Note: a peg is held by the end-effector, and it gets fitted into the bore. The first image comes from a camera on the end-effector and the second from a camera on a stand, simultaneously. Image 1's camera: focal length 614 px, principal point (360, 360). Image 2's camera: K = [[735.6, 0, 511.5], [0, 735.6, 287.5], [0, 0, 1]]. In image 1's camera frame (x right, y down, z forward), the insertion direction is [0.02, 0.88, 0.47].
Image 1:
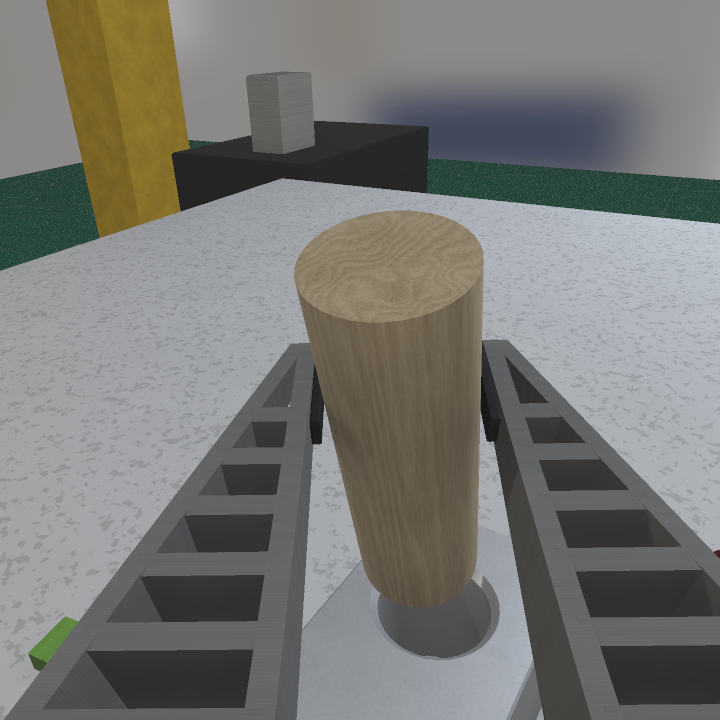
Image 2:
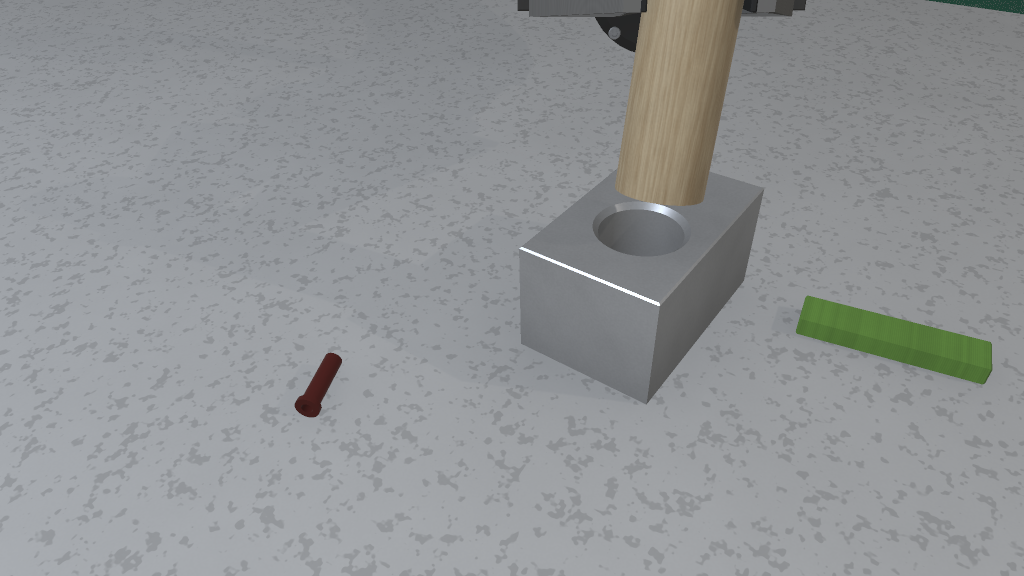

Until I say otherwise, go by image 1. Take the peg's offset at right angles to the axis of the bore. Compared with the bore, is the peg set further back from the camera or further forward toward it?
Further back
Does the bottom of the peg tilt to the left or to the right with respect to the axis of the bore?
right
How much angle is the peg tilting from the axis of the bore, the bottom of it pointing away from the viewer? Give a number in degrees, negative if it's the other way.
16
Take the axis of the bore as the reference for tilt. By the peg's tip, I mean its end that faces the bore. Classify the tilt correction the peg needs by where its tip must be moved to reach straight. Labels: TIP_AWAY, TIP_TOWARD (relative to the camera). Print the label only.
TIP_TOWARD
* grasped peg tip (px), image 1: (418, 551)
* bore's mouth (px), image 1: (434, 602)
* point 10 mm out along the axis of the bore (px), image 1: (435, 574)
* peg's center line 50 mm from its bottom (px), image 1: (404, 422)
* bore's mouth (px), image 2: (641, 227)
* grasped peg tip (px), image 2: (658, 192)
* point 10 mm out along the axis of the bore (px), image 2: (644, 202)
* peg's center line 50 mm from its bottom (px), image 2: (687, 30)
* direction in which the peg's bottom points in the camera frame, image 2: [-0.09, 0.91, 0.39]
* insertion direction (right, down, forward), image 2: [0.02, 0.78, 0.62]
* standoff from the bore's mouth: 1.56 cm
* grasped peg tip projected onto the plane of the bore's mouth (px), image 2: (654, 231)
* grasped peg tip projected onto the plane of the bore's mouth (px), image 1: (417, 594)
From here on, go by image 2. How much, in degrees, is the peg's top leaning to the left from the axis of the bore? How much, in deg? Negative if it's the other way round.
-3
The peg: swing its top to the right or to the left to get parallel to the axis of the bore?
left
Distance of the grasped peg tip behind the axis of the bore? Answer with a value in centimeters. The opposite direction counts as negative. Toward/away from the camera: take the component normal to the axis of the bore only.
-0.19
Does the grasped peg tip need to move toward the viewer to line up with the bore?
no
